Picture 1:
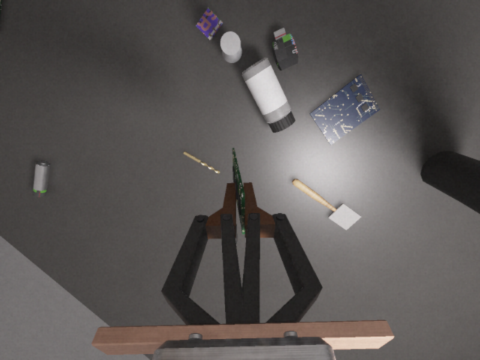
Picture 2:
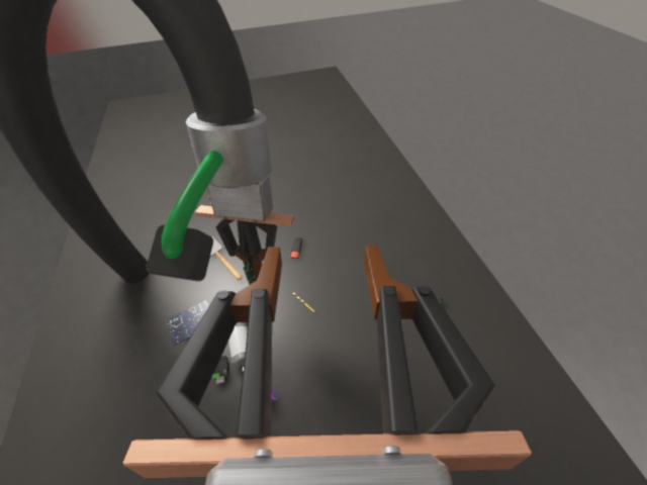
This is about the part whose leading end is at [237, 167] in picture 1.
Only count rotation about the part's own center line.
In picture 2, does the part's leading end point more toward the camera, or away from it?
toward
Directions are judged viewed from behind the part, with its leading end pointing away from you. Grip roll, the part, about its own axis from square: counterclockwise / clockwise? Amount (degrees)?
clockwise, 7 degrees
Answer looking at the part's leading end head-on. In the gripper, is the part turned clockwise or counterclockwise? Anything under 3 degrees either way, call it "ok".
counterclockwise
